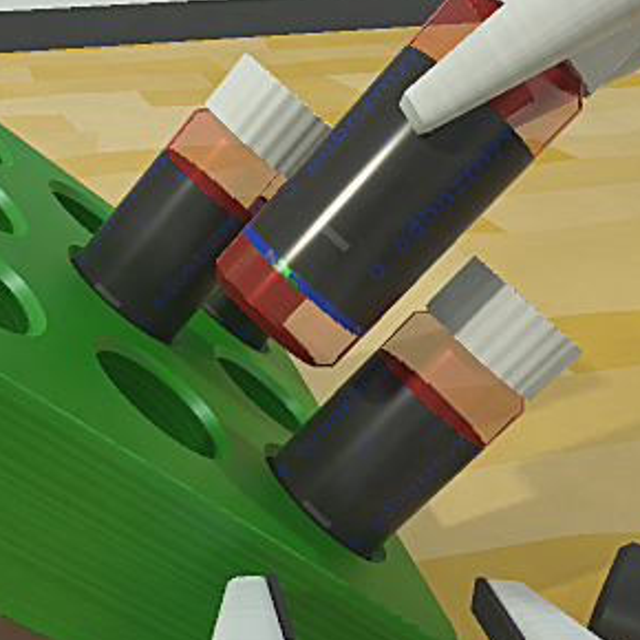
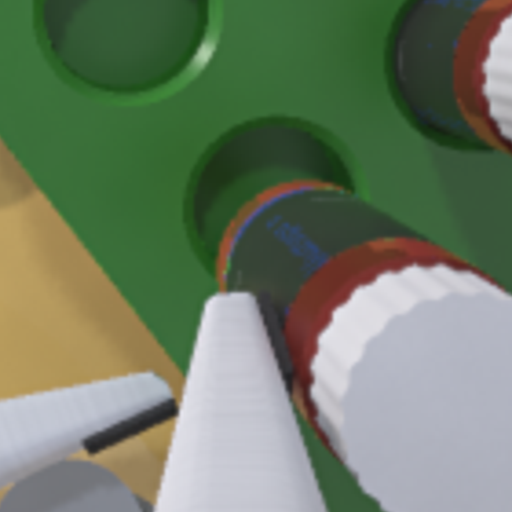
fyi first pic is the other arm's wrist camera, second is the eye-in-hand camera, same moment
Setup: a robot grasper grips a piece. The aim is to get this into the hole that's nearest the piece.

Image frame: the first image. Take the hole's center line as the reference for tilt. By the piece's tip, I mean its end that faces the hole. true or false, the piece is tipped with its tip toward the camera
true
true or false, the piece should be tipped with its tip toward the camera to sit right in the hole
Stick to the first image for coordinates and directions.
false
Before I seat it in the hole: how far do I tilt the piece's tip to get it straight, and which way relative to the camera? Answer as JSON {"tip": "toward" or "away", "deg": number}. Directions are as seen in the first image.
{"tip": "away", "deg": 2}
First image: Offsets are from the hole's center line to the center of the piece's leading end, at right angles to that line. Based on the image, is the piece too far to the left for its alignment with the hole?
No
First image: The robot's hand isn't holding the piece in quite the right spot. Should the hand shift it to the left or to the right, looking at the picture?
It should shift it to the left.
